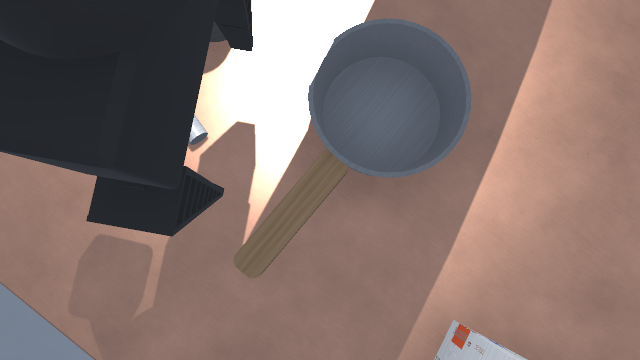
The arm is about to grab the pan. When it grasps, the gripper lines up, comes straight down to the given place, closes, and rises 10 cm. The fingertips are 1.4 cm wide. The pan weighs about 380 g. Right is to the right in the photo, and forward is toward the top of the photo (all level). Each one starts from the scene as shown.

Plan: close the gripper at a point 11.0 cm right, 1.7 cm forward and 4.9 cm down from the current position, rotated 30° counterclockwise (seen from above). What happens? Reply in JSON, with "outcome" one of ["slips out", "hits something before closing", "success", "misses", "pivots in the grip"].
{"outcome": "hits something before closing"}

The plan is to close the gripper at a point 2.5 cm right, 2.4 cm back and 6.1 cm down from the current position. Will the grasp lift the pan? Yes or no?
No

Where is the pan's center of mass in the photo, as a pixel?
(377, 115)

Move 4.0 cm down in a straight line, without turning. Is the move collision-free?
Yes.

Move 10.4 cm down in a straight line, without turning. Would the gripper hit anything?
Yes.
